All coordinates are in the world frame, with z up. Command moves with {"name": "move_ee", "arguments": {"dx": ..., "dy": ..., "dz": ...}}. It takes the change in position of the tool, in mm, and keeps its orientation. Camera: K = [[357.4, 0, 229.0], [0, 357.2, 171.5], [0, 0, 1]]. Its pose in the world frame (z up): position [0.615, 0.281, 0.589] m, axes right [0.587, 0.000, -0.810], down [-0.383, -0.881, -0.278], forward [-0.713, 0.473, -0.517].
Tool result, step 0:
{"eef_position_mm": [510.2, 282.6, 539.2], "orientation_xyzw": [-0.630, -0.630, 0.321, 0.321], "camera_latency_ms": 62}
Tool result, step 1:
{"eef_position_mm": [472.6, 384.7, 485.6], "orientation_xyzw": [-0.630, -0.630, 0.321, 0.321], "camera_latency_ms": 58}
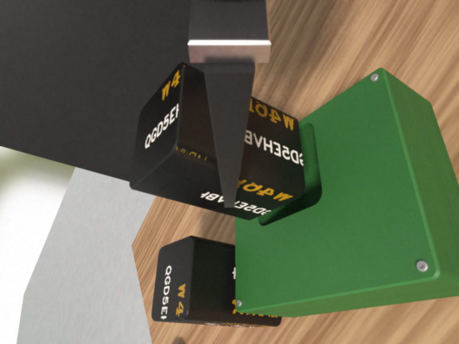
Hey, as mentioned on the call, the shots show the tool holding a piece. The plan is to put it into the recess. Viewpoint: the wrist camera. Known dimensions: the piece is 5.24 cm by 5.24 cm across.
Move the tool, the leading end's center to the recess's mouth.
{"name": "move_ee", "arguments": {"dx": 0.0, "dy": 0.0, "dz": -11.0}}

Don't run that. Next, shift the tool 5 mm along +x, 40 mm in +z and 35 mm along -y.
{"name": "move_ee", "arguments": {"dx": 5.0, "dy": -35.0, "dz": 40.0}}
